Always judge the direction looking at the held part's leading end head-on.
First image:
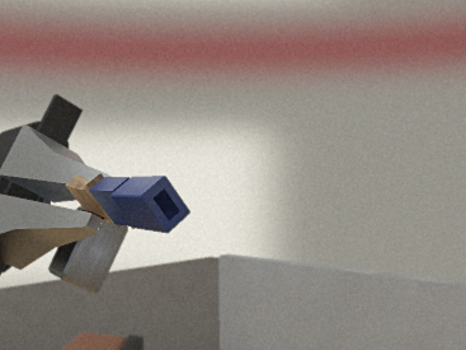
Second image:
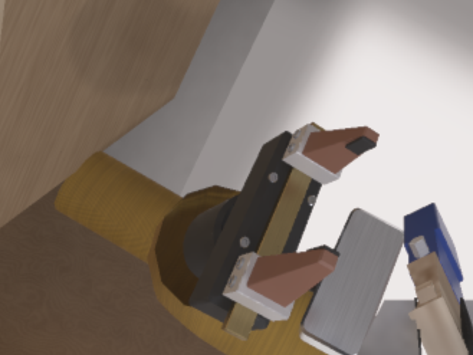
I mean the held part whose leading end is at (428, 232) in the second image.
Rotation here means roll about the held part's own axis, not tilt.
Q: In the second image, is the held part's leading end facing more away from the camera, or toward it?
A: Away
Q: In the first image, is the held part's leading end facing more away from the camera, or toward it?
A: Toward
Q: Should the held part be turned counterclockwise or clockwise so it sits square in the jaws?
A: Counterclockwise
